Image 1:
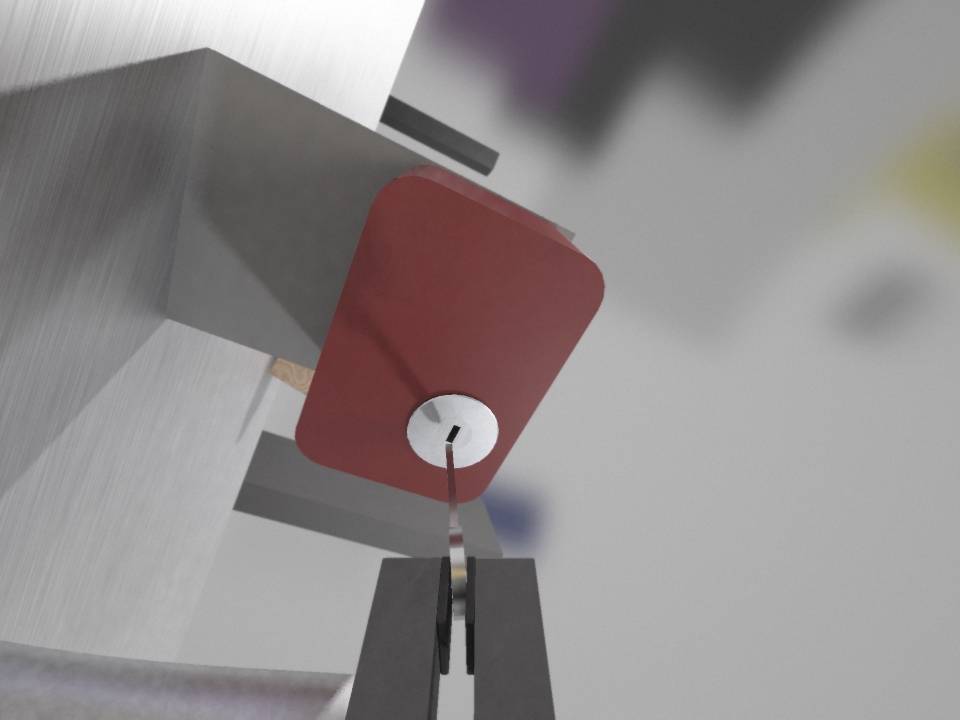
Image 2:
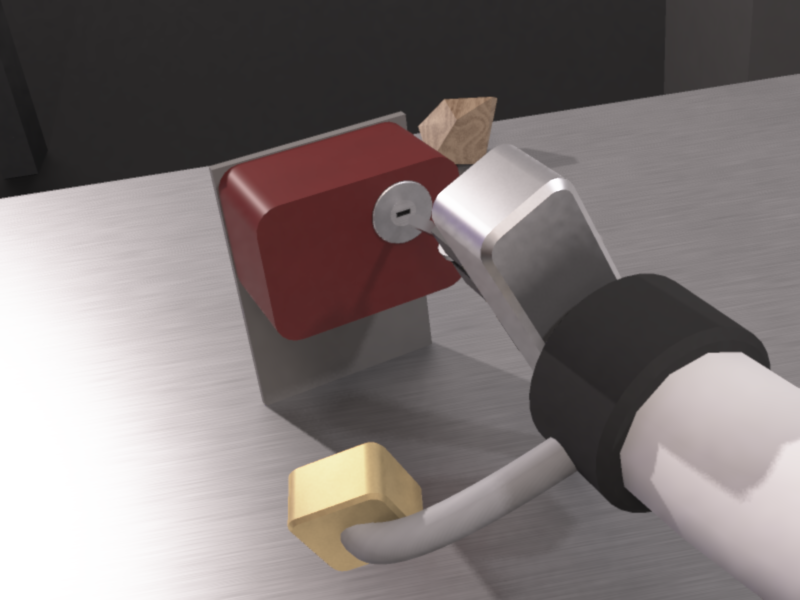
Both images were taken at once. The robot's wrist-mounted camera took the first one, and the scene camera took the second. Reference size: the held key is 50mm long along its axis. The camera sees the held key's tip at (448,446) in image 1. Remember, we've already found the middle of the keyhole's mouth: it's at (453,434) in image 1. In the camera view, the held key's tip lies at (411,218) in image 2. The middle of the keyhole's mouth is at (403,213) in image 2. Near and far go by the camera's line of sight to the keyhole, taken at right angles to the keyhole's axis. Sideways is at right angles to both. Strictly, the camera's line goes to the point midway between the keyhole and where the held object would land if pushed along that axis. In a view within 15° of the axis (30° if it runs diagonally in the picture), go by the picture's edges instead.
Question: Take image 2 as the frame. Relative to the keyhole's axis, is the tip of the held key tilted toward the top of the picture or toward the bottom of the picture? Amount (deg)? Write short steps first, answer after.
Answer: Tip at (411,218)
10 mm back along its center line: (422,223)
If it were straight, that would be at (421,226)
The difference has a component of 3.4 px toward the top of the picture
At about 2.28 px/mm, that's 3.4 / 2.28 = 1.5 mm
Its rear end leans asin(1.5 / 10) = 9° that way, so its tip points toward the bottom of the picture
So: Down, 9°
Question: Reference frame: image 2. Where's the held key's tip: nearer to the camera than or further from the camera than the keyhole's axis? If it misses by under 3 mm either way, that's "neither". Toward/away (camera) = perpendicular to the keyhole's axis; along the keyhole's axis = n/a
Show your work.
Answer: Image 2: tip at (411,218), keyhole at (403,213)
Image 1: tip at (448,446), keyhole at (453,434)
Let g be the gap along the axis, d the offset away from image 2's camera, and s the offset downward in image 2
s ≈ -0.4 mm
In image 2 it looks 4.2 mm out along the axis: 0.57 g + 0.82 d = 4.2
In image 1 it looks -1.4 mm across the axis (right is positive): -0.97 d - 0.26 s = -1.4
Solving: g = 5.1 mm, d = 1.6 mm
So: neither
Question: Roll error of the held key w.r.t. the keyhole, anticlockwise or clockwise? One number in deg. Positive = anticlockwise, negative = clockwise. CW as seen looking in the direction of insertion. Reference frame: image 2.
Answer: 25
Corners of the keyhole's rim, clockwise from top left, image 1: (454,424), (461,427), (452,443), (445,440)
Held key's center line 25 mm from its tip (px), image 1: (453,514)
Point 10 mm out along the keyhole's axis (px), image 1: (452,454)
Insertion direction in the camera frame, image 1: [-0.05, -0.46, 0.89]
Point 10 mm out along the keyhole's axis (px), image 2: (413,221)
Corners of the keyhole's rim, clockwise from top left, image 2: (396,212), (410,208), (410,213), (396,217)
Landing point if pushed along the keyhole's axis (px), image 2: (406,214)
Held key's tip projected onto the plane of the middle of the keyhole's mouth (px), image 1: (448,435)
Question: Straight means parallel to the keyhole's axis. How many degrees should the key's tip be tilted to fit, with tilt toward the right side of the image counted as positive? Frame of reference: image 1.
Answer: 4°
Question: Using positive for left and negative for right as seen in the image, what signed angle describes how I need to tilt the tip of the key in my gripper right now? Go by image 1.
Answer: -4°
